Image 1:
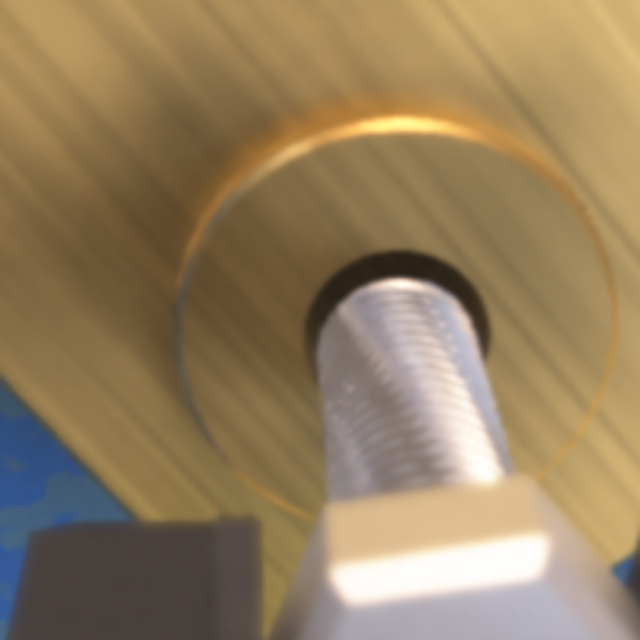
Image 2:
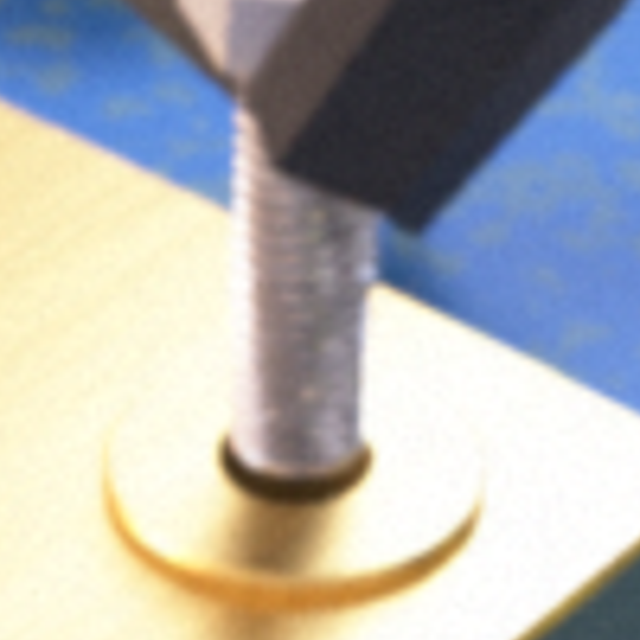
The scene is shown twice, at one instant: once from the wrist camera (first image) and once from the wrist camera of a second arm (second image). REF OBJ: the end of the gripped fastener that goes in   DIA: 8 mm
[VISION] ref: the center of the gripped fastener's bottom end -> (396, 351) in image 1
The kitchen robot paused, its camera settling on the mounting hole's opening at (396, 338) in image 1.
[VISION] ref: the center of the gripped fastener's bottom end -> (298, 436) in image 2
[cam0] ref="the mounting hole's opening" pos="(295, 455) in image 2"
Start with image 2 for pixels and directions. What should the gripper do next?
It's lined up and straight, so guide it straight in.

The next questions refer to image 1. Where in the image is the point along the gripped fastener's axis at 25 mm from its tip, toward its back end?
(441, 606)

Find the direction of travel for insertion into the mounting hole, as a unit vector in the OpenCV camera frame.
[-0.01, -0.45, 0.89]

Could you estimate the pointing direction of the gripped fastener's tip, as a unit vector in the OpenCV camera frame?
[-0.01, -0.45, 0.89]

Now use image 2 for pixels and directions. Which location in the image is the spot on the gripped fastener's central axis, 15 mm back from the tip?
(307, 217)

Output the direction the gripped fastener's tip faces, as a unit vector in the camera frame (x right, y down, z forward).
[-0.09, 0.71, 0.70]

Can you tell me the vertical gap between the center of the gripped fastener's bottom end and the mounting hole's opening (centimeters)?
0.15 cm

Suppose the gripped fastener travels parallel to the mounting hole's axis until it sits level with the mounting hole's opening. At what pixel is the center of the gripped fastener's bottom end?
(297, 456)

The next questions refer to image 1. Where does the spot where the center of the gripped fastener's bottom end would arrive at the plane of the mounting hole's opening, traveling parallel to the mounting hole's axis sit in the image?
(394, 340)

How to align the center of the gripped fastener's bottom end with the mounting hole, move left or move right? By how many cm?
Right, 0.01 cm

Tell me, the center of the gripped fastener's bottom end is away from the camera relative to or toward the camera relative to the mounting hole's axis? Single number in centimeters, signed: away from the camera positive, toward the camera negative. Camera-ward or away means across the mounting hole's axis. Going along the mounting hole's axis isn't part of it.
0.01
